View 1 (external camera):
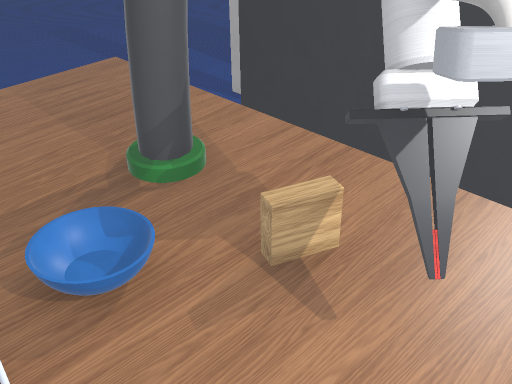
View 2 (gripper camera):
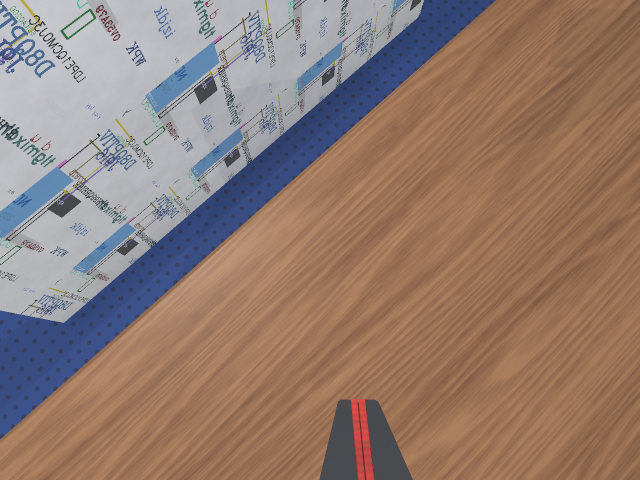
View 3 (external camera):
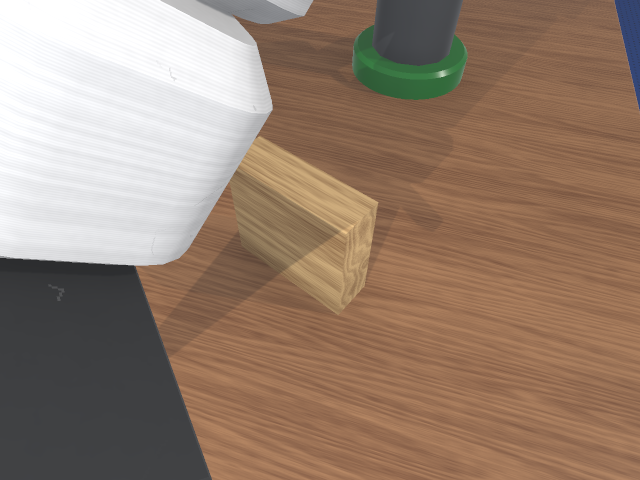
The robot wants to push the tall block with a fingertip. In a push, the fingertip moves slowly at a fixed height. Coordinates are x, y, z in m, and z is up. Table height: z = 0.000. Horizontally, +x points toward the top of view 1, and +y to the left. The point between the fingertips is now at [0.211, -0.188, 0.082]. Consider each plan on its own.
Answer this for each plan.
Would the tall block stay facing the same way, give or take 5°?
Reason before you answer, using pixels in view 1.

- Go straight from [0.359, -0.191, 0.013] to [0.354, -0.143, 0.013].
Center of mass: [301, 220]
Path: [382, 228] to [330, 232]
Looking along the push, its line passes 0.004 m right of the center of mass.
That leaves almost no lever to turn it.
Answer: Yes.

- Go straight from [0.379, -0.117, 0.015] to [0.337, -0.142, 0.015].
Center of mass: [301, 220]
Path: [300, 215] to [332, 242]
Looking along the push, its line passes 0.018 m left of the center of mass.
Pushing on the left turns it clockwise.
Answer: No.

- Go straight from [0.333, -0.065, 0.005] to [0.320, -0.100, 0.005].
Center of mass: [301, 220]
Path: [245, 254] to [285, 263]
Looking along the push, its line passes 0.030 m right of the center of mass.
Pushing on the right turns it counterclockwise.
Answer: No.

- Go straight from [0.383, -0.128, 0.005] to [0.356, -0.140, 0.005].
Center of mass: [301, 220]
Path: [311, 221] to [327, 237]
Looking along the push, its line passes 0.027 m left of the center of mass.
Pushing on the left turns it clockwise.
Answer: No.
